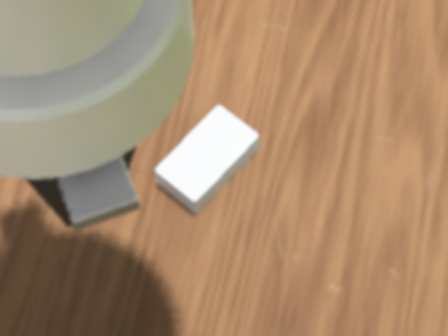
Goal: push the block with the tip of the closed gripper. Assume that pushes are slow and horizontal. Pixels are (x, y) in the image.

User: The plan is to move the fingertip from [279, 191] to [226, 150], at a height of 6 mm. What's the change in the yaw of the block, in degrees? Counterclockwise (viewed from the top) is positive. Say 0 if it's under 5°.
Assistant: 31
